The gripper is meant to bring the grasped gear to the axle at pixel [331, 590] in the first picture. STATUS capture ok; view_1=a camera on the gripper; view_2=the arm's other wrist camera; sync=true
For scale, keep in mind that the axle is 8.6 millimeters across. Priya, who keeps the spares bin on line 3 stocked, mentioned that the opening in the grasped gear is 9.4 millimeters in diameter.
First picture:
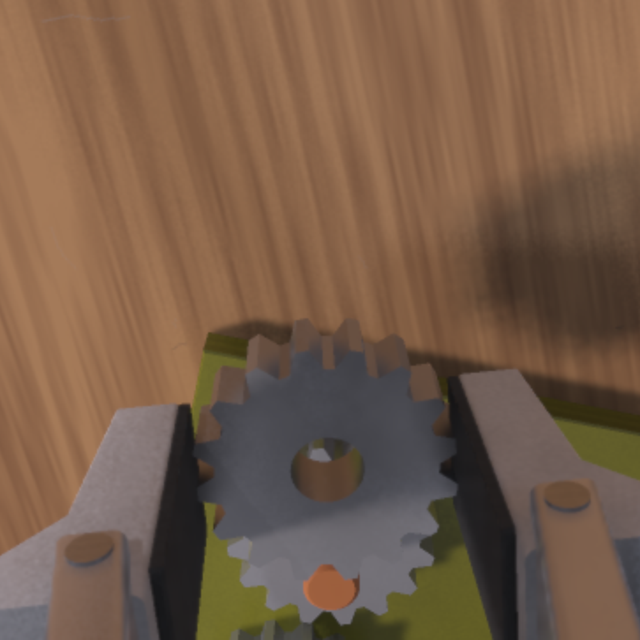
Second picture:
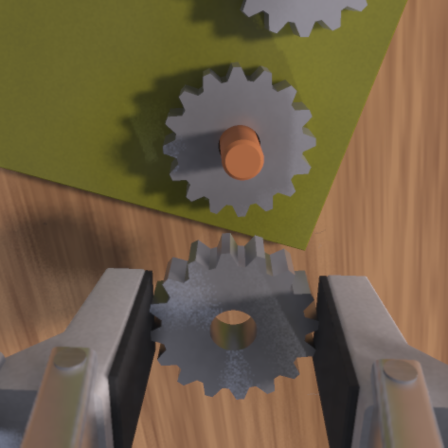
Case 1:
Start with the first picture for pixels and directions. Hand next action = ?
Tilt the grasped gear's back end 3° left, pivoting on its leading end. Move the grasped gear 1.3 mm right and 30.5 mm farther from the camera. Then slide it straight on.
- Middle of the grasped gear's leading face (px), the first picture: (325, 431)
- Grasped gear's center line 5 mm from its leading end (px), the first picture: (326, 451)
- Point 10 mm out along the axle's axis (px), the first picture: (330, 639)
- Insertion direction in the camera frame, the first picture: [-0.02, -0.31, 0.95]
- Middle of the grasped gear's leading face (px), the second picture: (233, 305)
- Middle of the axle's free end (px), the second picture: (243, 161)
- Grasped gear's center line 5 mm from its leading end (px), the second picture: (233, 318)
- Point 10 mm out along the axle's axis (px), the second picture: (246, 176)
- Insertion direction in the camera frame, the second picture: [-0.02, -0.37, 0.93]
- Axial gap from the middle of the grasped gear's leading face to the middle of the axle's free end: 5.2 mm
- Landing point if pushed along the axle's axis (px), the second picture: (232, 292)
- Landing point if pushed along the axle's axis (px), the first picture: (326, 411)
